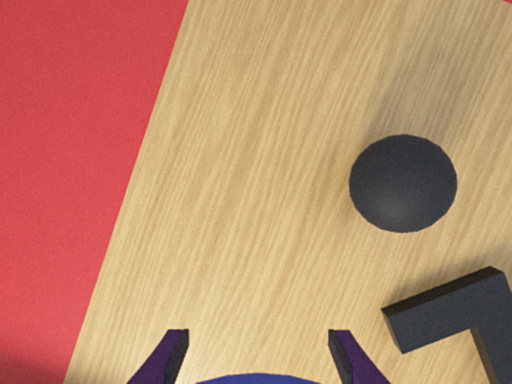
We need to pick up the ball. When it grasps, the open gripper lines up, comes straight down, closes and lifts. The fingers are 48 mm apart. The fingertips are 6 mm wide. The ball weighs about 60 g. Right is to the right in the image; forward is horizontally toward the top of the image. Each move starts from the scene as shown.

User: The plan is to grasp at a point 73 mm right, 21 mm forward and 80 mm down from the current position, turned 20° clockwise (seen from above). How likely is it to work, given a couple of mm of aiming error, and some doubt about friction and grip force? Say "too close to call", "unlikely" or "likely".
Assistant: unlikely

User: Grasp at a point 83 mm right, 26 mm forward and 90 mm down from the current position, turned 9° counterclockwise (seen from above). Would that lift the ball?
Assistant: No
